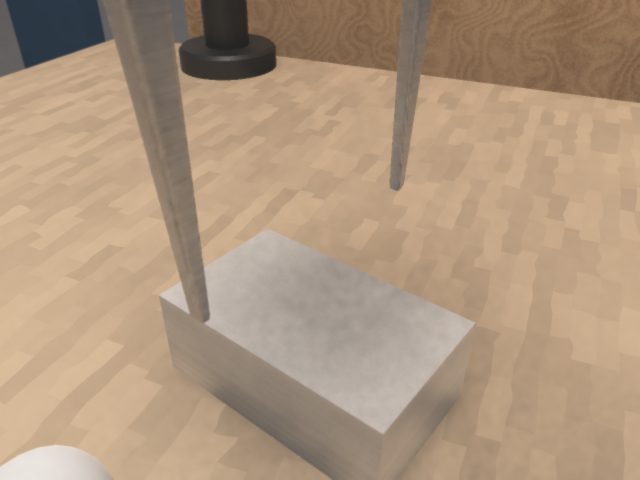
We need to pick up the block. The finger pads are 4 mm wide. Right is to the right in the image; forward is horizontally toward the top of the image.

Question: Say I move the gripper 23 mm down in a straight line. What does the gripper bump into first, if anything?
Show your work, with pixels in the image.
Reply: Path of the gripper's tip: (315, 242) to (315, 300)
Height above the table: 63 mm to 40 mm
Nothing is in the way.
Answer: Nothing
